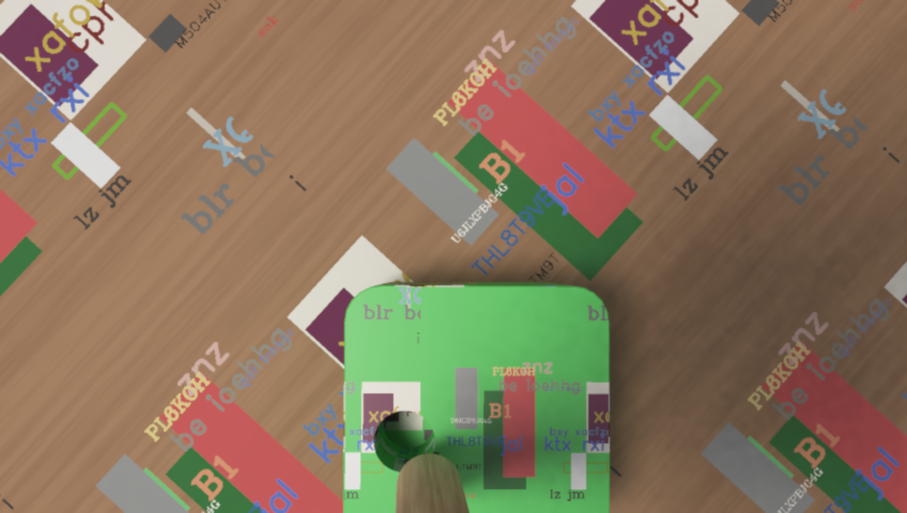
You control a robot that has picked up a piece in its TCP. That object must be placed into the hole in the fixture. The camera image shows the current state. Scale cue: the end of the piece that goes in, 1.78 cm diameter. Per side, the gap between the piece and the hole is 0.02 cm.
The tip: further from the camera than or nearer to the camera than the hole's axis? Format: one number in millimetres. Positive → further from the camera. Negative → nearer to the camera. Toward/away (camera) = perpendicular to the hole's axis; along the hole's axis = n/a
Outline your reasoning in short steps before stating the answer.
Tip at x=428, y=483, hole at x=404, y=441
Gap along the axis ≈ 12.1 mm
Pushed straight in, it lands at x=429, y=469
Its miss has a component of 24.4 px further from the camera
Scale that way ≈ 3.4 px/mm
Offset = 24.4 / 3.4 = 7.2 mm
Answer: 7.2

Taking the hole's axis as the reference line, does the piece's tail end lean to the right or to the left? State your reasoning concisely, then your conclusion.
Tip at x=428, y=483
10 mm back along its center line: x=430, y=497
If it were straight, that would be at x=427, y=497
The difference has a component of 2.3 px to the right
At about 3.84 px/mm, that's 2.3 / 3.84 = 0.6 mm
Its tail end leans asin(0.6 / 10) = 3° that way, so its tip points to the left
Answer: right

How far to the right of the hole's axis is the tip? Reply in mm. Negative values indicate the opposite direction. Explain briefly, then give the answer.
Tip at x=428, y=483, hole at x=404, y=441
Gap along the axis ≈ 12.1 mm
Pushed straight in, it lands at x=429, y=469
Its miss has a component of 28.5 px to the right
Scale that way ≈ 3.37 px/mm
Offset = 28.5 / 3.37 = 8.5 mm
Answer: 8.5
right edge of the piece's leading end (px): x=452, y=486
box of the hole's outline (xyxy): [373, 410, 434, 472]
